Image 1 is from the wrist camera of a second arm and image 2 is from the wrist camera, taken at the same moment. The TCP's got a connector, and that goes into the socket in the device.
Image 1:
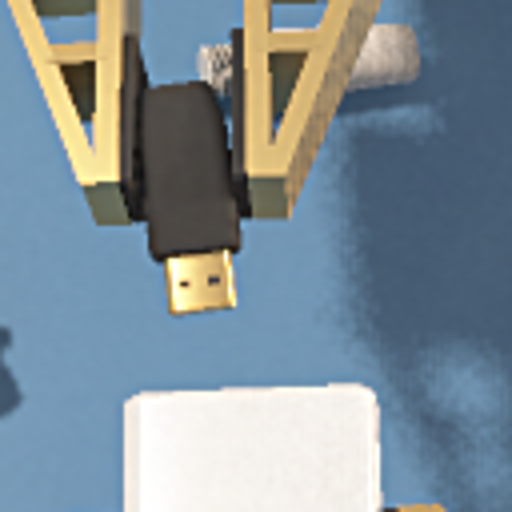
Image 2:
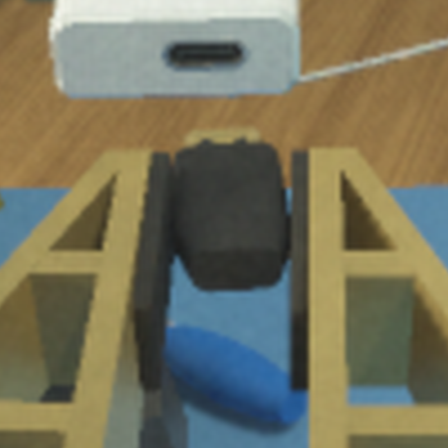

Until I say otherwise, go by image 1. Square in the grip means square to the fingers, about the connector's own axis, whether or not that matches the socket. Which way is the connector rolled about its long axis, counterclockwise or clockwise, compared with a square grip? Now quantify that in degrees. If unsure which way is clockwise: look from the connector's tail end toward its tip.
0.6 degrees counterclockwise
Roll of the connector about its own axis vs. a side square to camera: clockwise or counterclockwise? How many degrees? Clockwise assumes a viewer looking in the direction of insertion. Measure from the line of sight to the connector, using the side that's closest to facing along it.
Unclear from this view: somewhere between 7.0 degrees clockwise and 21.0 degrees counterclockwise. A closer look or another angle would help.
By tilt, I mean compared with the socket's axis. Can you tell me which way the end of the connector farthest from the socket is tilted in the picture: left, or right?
Left
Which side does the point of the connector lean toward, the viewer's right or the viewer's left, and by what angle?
The viewer's right, 5.1°
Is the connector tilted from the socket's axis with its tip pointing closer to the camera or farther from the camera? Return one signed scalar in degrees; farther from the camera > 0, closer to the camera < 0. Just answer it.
9.5
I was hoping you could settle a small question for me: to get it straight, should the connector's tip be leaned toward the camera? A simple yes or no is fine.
Yes
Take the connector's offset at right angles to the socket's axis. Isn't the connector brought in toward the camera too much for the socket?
No
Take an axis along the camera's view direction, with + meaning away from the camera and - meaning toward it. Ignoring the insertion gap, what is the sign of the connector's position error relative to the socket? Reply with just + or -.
+
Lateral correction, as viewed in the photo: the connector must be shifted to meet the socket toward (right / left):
Right
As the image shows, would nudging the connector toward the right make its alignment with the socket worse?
No
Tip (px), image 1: [203, 311]
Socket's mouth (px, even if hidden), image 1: [220, 402]
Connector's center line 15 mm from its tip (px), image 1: [189, 192]
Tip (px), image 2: [222, 138]
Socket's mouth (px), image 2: [205, 55]
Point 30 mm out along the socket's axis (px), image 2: [195, 215]
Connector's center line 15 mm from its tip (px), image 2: [229, 201]
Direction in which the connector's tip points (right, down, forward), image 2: [0.04, -0.42, 0.91]
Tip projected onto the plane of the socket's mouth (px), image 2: [224, 77]
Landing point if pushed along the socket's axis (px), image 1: [204, 410]
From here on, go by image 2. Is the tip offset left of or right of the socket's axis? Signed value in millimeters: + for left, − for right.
-2.4
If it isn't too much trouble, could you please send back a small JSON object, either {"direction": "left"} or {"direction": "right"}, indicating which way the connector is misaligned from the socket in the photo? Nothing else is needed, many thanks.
{"direction": "right"}
